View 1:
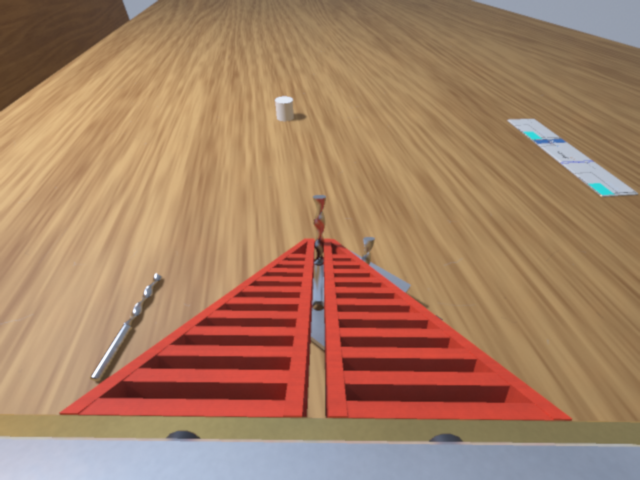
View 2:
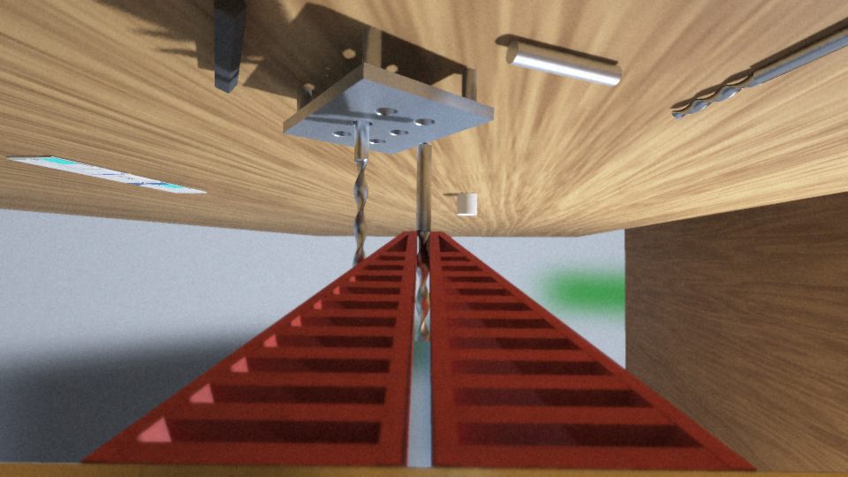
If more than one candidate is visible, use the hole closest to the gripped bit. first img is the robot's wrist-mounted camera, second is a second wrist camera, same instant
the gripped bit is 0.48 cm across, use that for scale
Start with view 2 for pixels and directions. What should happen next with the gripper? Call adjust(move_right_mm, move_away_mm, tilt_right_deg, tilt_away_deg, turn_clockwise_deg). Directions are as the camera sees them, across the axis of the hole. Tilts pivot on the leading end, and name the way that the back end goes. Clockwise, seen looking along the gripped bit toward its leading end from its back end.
adjust(0.0, 0.1, 0, 0, 0)

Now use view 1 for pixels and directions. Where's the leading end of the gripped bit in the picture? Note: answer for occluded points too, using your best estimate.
[318, 297]

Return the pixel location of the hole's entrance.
[318, 305]

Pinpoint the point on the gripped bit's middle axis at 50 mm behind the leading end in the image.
[319, 223]

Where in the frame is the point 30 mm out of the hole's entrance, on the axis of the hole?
[318, 268]

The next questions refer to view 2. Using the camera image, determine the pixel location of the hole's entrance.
[424, 122]

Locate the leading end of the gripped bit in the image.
[424, 144]

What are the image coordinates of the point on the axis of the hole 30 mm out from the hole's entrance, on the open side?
[423, 215]

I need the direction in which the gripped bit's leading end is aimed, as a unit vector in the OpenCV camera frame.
[0.01, -1.00, 0.03]

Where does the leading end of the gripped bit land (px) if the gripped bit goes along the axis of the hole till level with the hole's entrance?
[424, 122]

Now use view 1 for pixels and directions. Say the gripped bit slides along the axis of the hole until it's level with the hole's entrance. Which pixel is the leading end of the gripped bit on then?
[318, 305]
